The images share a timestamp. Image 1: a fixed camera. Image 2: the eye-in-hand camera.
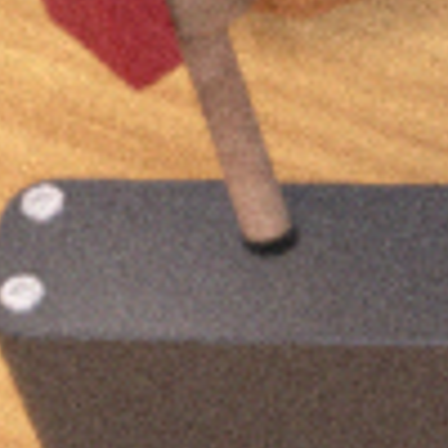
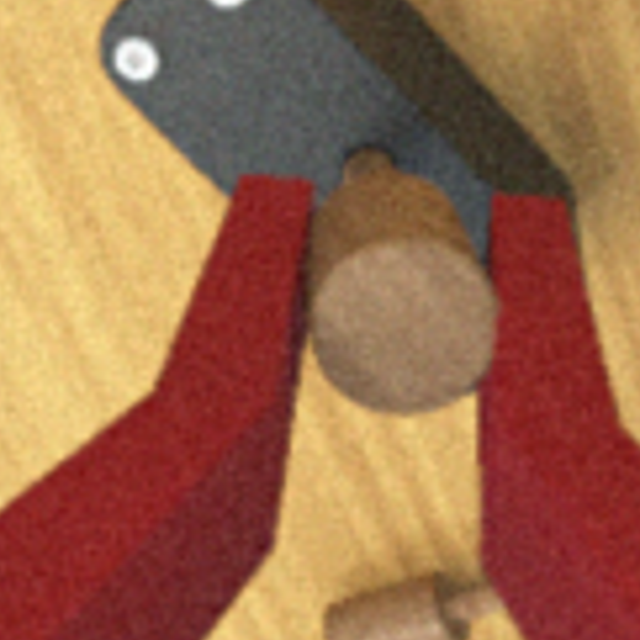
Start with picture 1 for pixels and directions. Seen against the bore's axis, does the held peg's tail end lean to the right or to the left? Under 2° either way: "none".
left
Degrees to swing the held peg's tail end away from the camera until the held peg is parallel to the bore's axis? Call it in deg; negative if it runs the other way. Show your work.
Tip at [267, 229]
20 mm back along its center line: [215, 76]
If it were straight, that would be at [233, 106]
The difference has a component of 40.8 px further from the camera
At about 6.45 px/mm, that's 40.8 / 6.45 = 6.3 mm
Its tail end leans asin(6.3 / 20) = 18° that way, so its tip points nearer to the camera
Final answer: -18
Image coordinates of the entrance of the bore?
[270, 235]
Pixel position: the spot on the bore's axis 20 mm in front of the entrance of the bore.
[236, 114]
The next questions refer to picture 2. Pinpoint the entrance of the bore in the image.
[369, 170]
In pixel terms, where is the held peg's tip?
[368, 173]
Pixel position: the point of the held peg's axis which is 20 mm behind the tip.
[380, 222]
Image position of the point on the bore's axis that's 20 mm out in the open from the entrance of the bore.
[356, 273]
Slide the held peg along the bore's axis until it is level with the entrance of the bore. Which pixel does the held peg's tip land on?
[369, 169]
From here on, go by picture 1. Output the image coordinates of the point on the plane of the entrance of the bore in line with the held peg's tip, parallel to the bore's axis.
[269, 234]
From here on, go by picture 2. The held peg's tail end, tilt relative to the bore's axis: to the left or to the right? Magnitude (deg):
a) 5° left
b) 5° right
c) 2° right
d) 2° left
b
